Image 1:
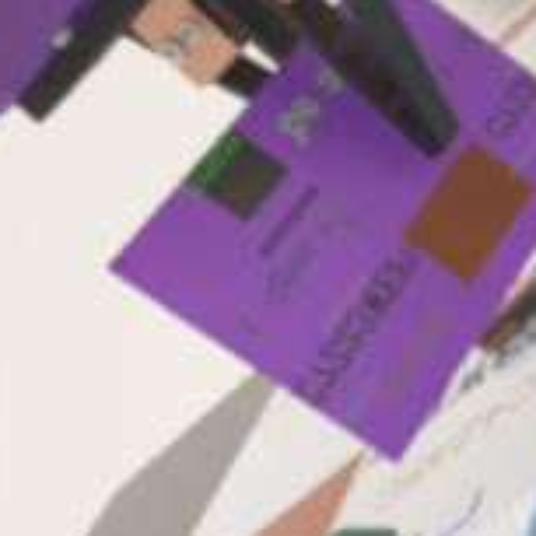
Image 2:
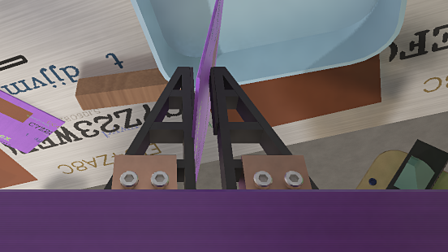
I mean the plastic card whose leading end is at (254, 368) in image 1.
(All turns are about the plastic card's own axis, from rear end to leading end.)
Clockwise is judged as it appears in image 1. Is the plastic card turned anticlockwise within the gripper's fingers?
yes
